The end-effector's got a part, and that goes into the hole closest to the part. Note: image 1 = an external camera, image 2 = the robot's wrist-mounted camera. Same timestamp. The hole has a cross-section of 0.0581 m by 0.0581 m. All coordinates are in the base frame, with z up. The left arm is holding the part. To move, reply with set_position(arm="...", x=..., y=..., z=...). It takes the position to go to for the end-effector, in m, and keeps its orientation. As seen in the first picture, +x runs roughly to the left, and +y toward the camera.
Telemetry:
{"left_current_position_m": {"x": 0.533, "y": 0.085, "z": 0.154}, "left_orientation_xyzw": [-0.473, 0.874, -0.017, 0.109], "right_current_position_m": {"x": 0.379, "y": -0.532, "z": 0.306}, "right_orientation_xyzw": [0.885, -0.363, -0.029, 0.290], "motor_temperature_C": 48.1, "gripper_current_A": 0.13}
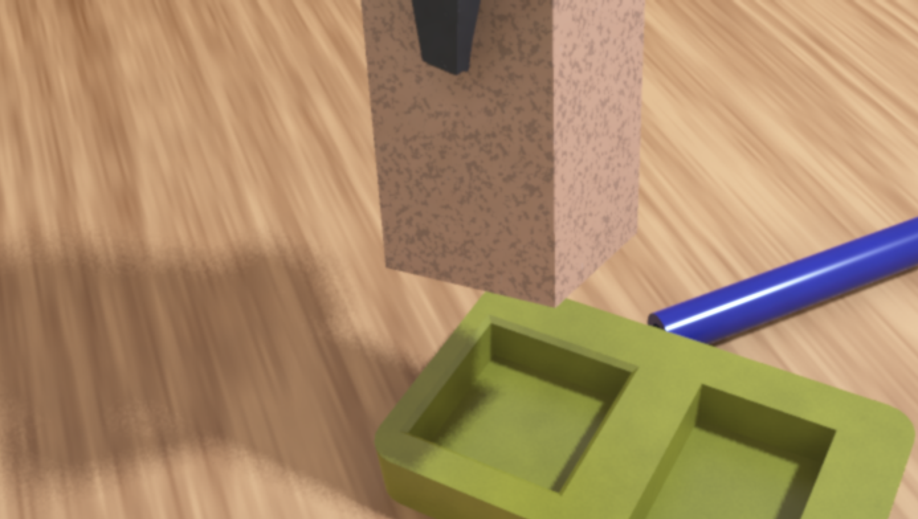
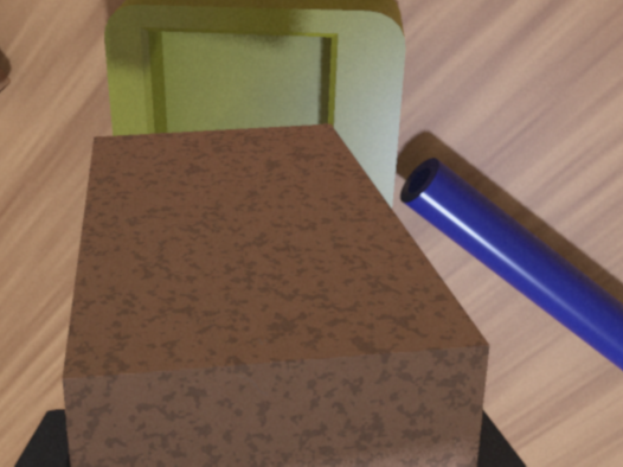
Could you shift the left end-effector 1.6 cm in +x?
set_position(arm="left", x=0.549, y=0.085, z=0.154)
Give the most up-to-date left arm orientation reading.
[-0.473, 0.874, -0.017, 0.109]
